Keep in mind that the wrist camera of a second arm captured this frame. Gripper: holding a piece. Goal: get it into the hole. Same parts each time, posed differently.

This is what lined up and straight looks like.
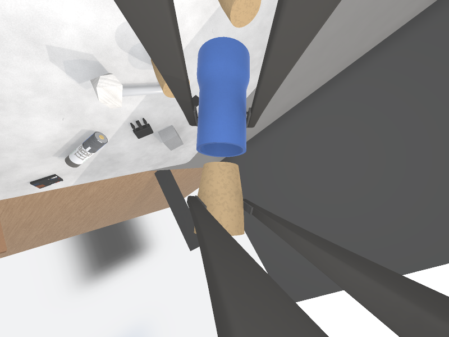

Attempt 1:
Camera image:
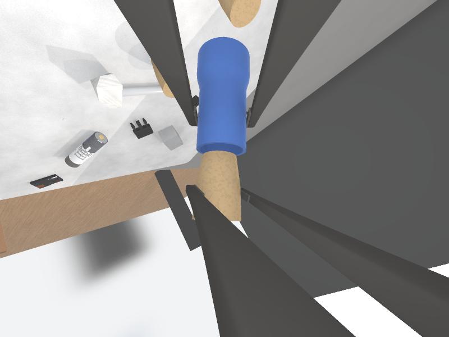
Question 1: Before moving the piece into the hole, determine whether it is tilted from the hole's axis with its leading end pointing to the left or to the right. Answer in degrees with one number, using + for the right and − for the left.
1

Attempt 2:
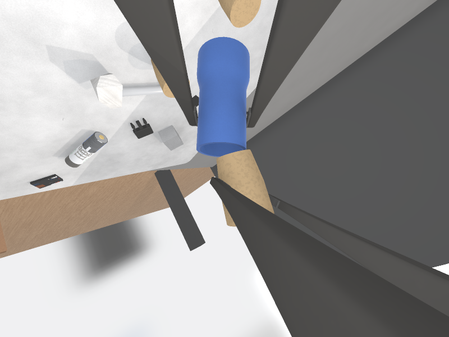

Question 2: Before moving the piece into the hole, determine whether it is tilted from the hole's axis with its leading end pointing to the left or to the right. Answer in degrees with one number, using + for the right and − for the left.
-16
